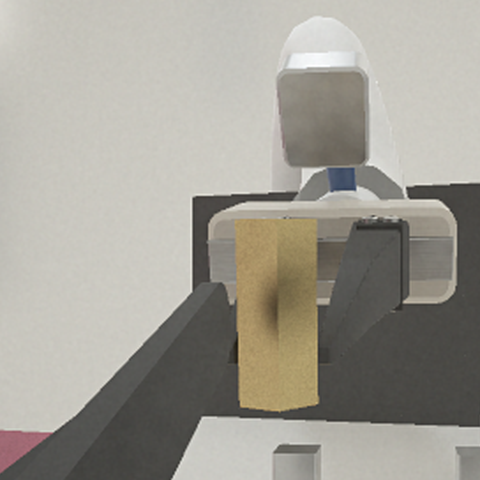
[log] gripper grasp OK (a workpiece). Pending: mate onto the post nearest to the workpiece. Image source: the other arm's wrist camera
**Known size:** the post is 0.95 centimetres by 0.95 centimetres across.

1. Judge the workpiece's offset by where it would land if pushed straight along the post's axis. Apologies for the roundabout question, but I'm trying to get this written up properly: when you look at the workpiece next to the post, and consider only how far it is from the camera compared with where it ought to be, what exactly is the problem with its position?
It's too far from the camera
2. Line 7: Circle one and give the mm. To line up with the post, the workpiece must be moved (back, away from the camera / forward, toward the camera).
Forward, toward the camera, 5 mm
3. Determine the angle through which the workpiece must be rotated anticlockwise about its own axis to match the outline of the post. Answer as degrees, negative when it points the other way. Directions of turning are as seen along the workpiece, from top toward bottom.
-11
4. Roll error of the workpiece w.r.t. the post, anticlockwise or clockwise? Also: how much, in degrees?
anticlockwise, 11 deg
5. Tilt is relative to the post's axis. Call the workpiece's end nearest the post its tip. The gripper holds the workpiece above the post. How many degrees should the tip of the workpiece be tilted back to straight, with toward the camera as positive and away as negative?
+7°
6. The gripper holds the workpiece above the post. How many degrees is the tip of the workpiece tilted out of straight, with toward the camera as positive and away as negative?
-7°
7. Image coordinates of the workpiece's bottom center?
[278, 400]
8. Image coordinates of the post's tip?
[297, 448]
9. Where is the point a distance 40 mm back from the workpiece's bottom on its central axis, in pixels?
[275, 221]
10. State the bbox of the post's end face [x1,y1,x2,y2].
[272, 444, 321, 453]
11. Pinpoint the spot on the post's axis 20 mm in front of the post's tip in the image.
[297, 358]
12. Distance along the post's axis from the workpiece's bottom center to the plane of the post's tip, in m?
0.010 m
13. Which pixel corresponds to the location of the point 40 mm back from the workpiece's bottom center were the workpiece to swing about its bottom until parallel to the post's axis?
[277, 223]
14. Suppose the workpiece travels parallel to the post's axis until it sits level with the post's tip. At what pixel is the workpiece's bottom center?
[278, 444]
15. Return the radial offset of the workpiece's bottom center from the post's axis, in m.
0.006 m
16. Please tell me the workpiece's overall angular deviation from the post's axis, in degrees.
7 deg
